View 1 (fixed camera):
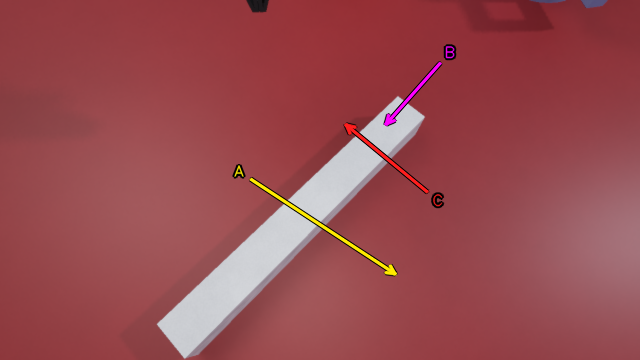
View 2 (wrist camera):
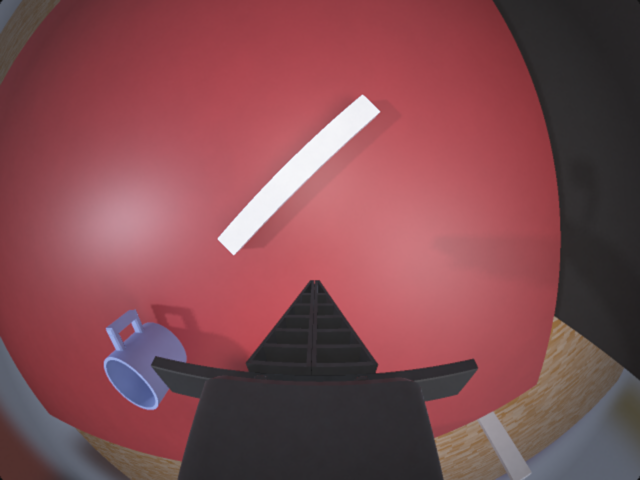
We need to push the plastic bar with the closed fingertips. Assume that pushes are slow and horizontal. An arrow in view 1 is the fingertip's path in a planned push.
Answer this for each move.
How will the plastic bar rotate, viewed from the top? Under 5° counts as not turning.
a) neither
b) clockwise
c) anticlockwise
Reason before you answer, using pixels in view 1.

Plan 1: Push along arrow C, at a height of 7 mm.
Center of mass: [307, 213]
Path: [427, 191] to [346, 125]
Looking along the push, its line passes 57 mm right of the center of mass.
Pushing on the right turns it counterclockwise.
Answer: c
